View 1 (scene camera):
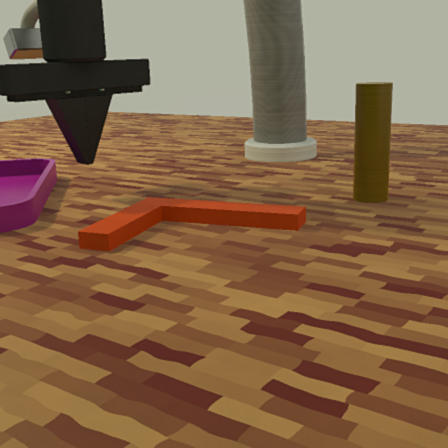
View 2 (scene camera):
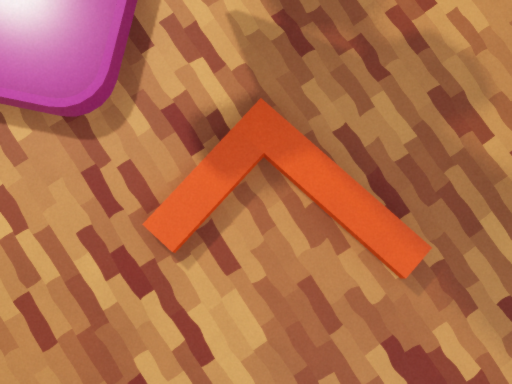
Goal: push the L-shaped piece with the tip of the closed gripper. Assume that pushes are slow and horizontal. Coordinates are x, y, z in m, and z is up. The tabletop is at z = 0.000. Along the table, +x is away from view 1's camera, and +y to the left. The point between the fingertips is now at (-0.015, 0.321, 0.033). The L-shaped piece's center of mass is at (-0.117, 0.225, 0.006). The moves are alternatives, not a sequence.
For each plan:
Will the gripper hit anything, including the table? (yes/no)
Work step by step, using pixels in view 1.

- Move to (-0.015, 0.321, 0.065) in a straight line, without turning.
Path of the gripper's tip: (85, 163) to (82, 129)
Height above the table: 0.033 m to 0.065 m
Nothing is in the way.
Answer: no

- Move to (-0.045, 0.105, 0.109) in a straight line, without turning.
Path of the gripper's tip: (85, 163) to (324, 73)
Height above the table: 0.033 m to 0.109 m
Nothing is in the way.
Answer: no

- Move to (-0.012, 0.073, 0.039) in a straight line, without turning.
Path of the gripper's tip: (85, 163) to (352, 148)
Height above the table: 0.033 m to 0.039 m
Nothing is in the way.
Answer: no
